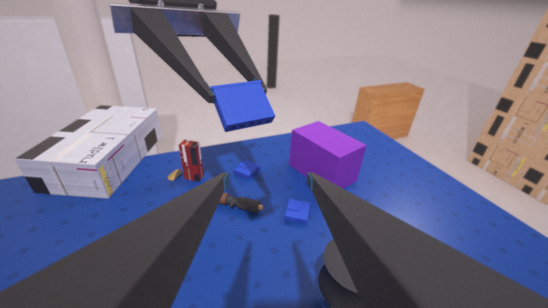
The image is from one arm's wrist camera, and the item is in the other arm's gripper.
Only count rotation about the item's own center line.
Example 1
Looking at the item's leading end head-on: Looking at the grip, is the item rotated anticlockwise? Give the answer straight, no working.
Yes

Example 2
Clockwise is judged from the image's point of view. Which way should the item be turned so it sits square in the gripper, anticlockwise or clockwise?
Clockwise
